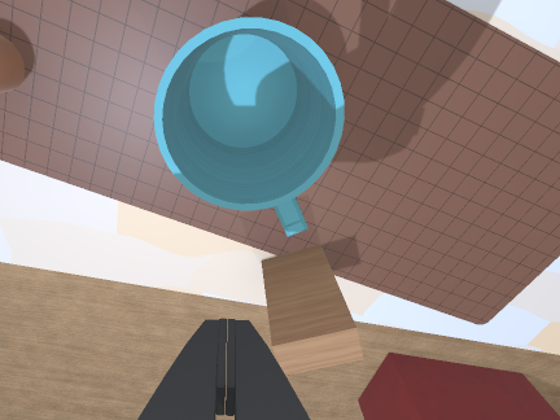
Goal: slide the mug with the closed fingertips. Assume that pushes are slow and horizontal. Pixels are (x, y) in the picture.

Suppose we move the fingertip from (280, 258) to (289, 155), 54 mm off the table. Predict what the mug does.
It slides, and turns counterclockwise by about 20° (seen from above).
